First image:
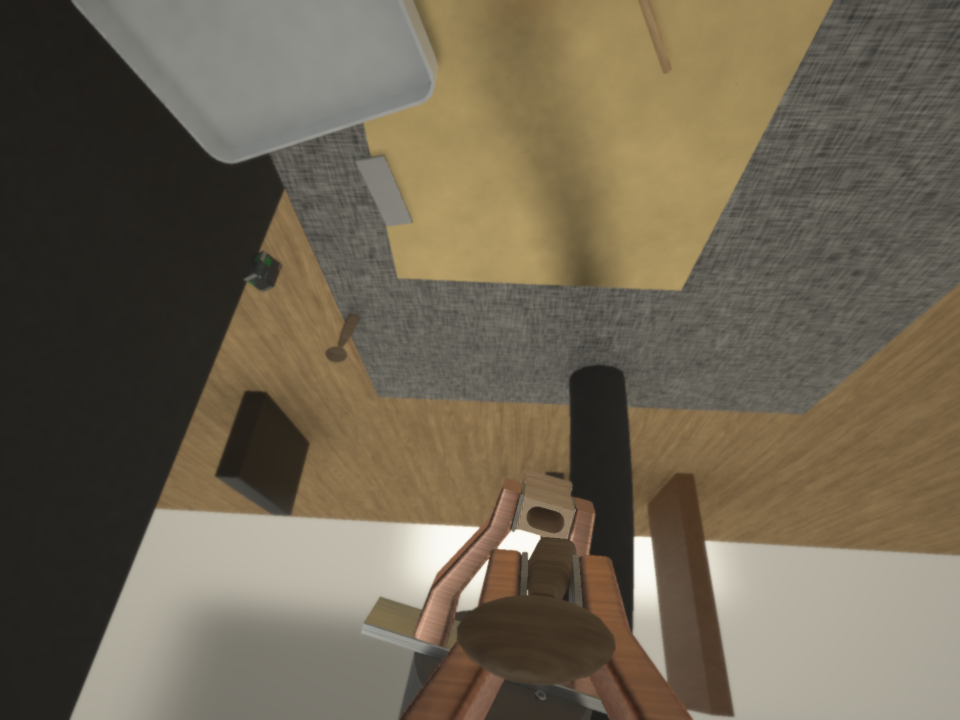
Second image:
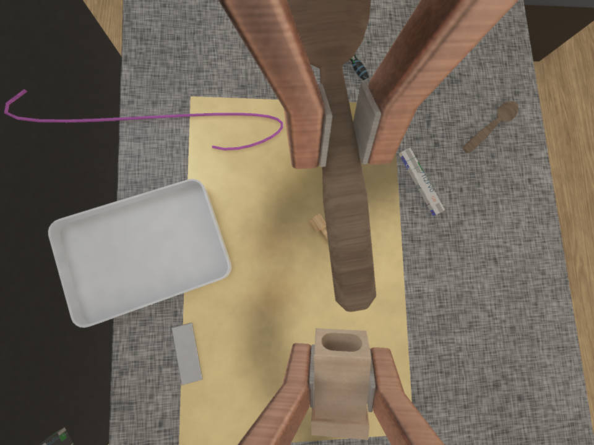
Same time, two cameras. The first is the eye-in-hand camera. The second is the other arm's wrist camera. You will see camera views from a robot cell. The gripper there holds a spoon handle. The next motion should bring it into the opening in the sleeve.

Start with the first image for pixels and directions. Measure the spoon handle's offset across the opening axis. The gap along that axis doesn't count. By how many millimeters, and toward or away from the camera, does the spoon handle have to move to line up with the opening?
4.5 mm toward the camera.
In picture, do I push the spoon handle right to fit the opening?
No
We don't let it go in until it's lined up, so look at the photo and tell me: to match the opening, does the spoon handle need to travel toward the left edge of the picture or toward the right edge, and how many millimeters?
Toward the left edge, 3.3 mm
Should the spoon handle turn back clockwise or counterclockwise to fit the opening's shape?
clockwise
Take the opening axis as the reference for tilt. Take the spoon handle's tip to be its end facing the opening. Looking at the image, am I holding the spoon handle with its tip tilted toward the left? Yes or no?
No
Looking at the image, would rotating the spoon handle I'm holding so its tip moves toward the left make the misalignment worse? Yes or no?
No
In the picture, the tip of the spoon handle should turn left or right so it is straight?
left
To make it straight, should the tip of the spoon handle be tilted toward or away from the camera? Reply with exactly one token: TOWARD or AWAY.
TOWARD
